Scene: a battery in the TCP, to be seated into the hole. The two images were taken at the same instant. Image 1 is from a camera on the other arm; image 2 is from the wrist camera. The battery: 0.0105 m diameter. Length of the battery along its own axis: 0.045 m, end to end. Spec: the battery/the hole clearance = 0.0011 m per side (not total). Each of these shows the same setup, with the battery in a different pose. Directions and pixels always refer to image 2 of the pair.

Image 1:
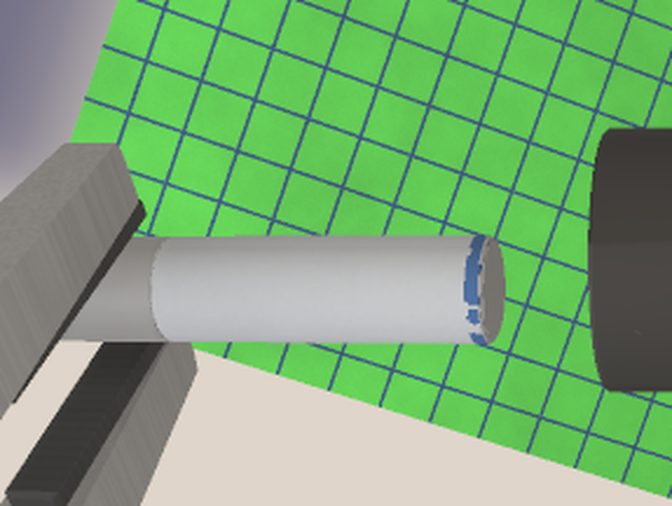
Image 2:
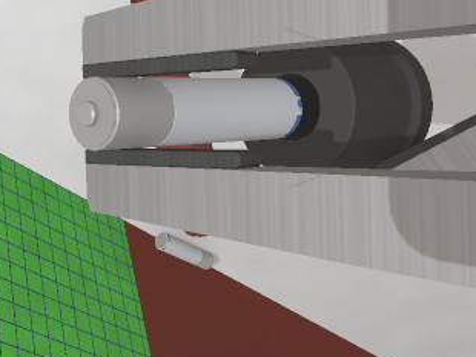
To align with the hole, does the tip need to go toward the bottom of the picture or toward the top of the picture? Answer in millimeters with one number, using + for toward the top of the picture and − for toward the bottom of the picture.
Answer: 0.2

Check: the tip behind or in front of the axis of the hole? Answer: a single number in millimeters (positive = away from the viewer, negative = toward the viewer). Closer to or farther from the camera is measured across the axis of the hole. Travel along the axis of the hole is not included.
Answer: -4.6

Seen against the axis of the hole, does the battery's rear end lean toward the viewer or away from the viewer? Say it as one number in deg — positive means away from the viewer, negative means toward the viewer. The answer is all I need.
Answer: 0

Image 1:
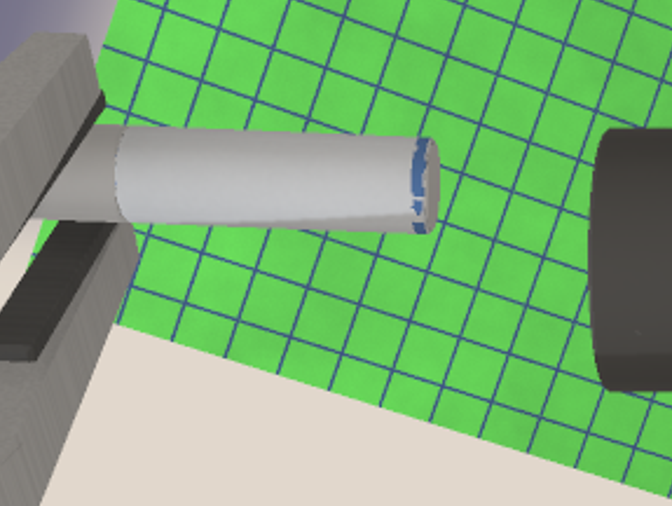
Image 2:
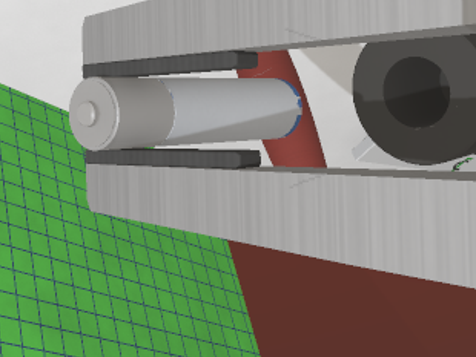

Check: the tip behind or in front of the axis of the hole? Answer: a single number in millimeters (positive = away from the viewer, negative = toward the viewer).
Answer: 13.2

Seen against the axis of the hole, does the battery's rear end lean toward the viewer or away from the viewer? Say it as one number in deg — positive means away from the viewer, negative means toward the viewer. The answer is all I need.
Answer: -5

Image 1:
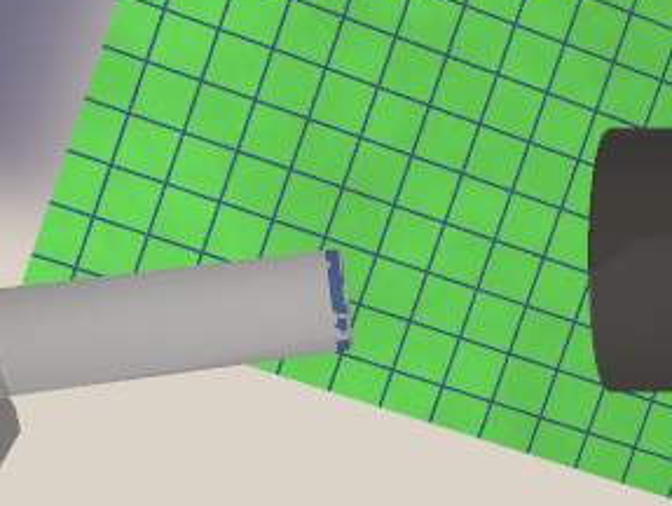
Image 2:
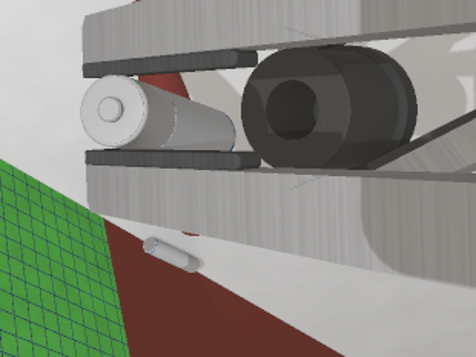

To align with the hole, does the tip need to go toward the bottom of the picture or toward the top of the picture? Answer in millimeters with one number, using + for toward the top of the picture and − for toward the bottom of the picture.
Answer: 4.9

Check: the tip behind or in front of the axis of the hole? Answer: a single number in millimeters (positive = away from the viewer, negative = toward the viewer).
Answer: -0.1

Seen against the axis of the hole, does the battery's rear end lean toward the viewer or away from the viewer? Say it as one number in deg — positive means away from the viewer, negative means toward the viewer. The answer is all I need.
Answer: -20

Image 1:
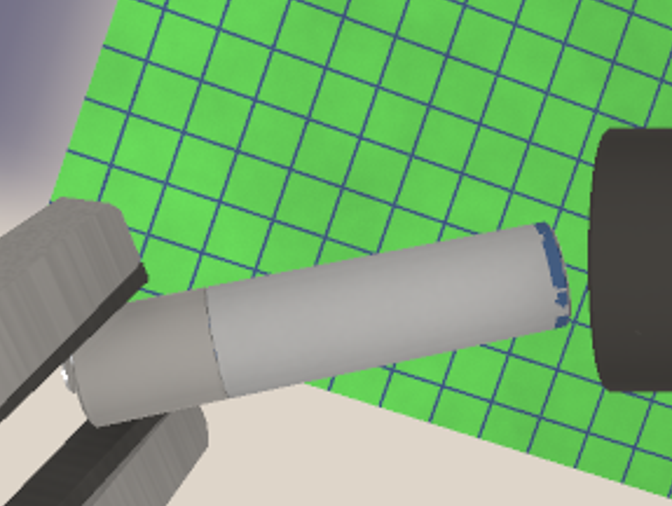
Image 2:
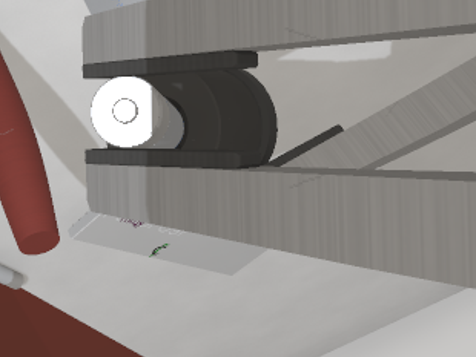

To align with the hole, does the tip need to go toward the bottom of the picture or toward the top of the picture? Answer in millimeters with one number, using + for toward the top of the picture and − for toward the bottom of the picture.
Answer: 0.1

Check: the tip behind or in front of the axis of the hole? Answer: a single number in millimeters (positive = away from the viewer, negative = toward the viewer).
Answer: -2.0

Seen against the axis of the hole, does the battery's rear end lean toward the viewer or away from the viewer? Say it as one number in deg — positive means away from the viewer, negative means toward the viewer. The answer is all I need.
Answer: -23

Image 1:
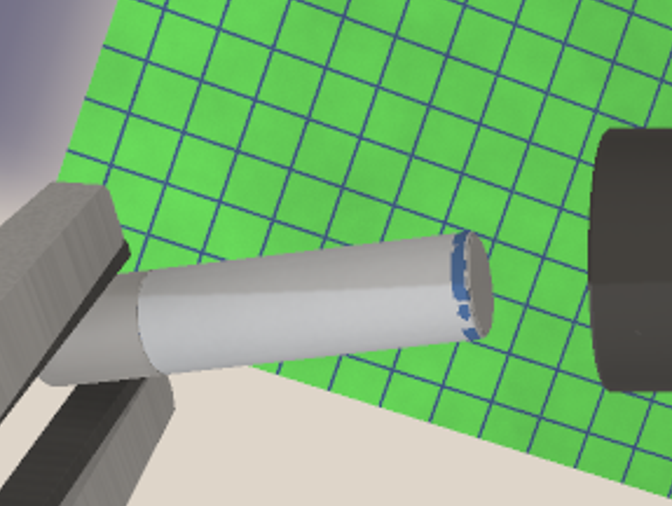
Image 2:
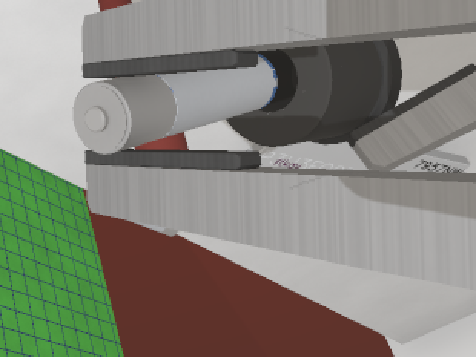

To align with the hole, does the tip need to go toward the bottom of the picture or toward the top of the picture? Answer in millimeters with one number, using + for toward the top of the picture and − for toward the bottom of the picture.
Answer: -0.1

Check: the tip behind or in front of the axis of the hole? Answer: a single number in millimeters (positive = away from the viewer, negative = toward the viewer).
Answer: -4.2

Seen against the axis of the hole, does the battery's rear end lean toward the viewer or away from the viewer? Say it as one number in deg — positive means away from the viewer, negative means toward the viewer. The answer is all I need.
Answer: -5

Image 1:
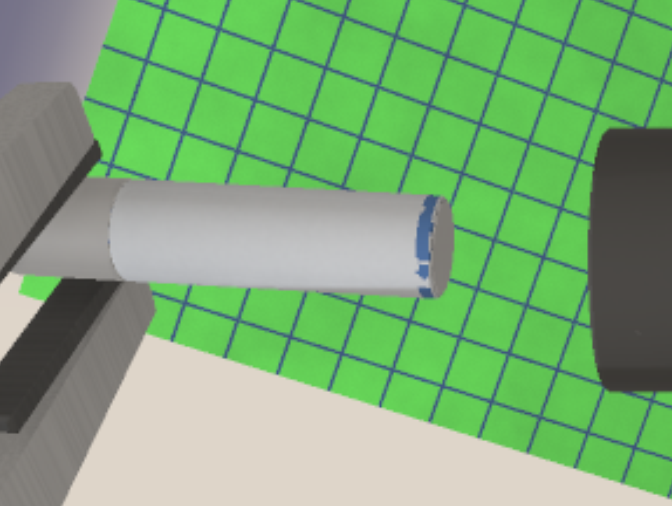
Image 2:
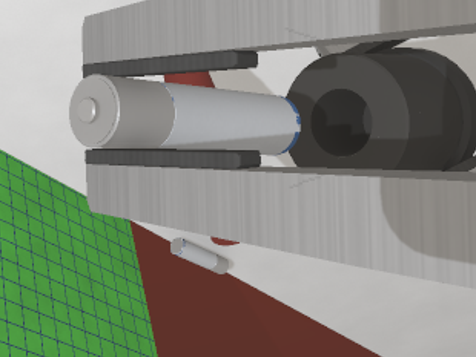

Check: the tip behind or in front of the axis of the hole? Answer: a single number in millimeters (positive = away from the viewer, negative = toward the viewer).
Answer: 2.1

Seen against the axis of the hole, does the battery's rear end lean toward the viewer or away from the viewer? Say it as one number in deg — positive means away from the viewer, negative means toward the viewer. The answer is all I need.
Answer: -1
